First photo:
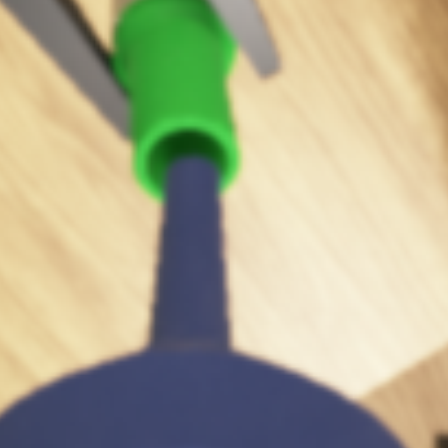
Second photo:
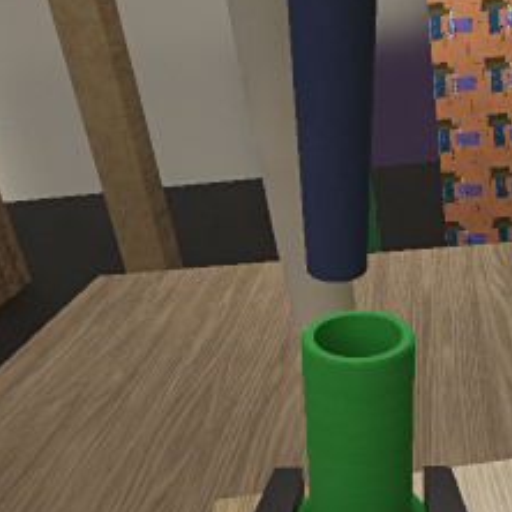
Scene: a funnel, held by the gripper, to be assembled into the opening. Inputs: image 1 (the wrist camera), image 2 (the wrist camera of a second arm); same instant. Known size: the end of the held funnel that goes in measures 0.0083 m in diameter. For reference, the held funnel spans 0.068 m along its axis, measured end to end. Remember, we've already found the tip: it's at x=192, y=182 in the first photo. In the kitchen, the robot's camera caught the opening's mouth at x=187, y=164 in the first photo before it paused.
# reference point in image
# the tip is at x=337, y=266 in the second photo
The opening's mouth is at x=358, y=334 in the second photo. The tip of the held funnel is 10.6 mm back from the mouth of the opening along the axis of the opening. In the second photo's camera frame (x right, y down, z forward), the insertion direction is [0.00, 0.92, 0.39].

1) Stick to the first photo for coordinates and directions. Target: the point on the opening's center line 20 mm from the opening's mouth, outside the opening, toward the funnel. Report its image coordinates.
x=198, y=264

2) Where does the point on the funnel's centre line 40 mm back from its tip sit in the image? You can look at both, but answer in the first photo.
x=188, y=406

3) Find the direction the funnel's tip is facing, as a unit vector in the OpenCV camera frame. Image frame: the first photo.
[-0.01, -0.34, 0.94]

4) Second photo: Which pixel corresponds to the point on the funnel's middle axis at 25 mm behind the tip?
x=332, y=28

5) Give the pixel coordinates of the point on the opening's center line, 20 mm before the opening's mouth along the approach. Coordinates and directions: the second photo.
x=355, y=173

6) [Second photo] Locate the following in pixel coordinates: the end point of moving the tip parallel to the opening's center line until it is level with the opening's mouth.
x=339, y=351

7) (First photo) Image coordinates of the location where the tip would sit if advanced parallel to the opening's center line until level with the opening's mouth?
x=187, y=134

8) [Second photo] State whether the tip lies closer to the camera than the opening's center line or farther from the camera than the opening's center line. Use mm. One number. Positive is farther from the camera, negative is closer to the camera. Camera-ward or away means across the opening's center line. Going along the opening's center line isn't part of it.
-3.8

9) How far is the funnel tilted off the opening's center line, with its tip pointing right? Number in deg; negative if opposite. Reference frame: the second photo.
-1

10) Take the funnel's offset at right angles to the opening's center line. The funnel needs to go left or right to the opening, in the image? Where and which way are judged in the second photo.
Right

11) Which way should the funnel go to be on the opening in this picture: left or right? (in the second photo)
right

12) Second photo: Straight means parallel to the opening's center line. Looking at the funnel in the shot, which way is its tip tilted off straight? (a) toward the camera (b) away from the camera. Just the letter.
b

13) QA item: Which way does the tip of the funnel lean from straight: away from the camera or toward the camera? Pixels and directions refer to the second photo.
The tip leans 7° away from the camera.

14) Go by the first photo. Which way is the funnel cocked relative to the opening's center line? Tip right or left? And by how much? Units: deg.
right, 4°

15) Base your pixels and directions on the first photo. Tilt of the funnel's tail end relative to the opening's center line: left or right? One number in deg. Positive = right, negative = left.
-4
